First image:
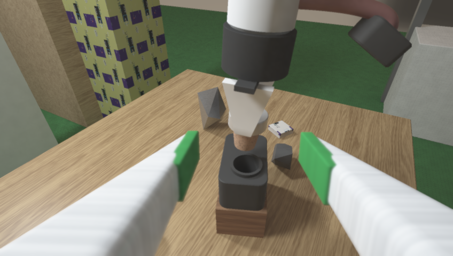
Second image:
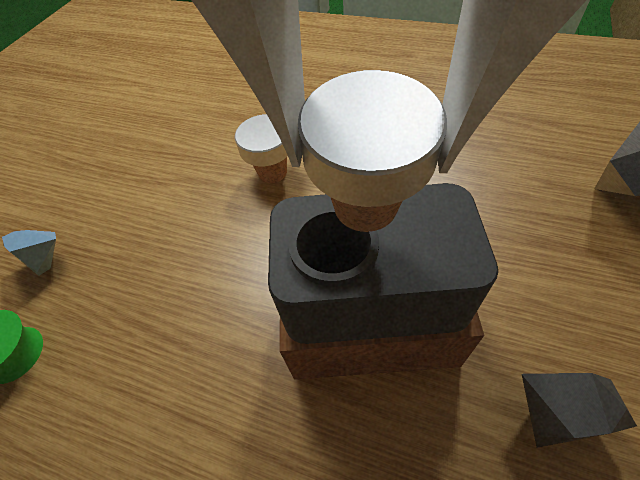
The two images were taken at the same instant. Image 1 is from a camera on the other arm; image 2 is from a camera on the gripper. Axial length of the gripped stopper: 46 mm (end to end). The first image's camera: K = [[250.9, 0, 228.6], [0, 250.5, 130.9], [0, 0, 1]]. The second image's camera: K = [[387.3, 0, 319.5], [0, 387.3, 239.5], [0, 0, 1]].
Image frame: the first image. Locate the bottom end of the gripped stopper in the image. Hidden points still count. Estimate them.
(244, 144)
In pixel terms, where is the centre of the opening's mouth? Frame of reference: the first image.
(246, 163)
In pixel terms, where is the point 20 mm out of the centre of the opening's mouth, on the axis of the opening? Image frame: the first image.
(247, 151)
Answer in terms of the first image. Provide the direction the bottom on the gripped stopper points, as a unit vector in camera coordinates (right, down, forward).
[-0.07, 0.81, 0.58]
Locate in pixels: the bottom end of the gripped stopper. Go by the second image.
(365, 205)
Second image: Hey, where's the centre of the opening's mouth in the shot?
(333, 240)
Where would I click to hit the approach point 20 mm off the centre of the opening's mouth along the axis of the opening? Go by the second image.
(330, 212)
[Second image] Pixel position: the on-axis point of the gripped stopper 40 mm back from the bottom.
(370, 130)
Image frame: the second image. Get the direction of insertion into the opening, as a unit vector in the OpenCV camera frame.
[0.08, 0.56, 0.82]
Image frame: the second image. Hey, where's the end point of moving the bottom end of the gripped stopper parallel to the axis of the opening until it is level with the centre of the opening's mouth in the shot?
(365, 231)
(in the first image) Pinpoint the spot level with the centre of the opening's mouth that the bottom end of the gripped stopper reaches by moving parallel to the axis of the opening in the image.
(244, 155)
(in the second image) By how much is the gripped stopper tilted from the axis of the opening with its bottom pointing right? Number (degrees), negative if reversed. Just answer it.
-1.1
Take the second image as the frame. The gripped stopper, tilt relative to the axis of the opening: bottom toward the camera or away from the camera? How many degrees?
Away, 3.7°
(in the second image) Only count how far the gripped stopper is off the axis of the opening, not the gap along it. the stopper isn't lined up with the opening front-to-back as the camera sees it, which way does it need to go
forward, toward the camera
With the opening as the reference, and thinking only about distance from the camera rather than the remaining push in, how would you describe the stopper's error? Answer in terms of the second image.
Further from the camera than the target
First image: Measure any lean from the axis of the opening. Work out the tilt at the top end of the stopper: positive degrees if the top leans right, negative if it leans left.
+3.8°
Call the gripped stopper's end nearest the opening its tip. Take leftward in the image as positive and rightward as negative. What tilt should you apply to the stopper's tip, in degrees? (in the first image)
-3.8°
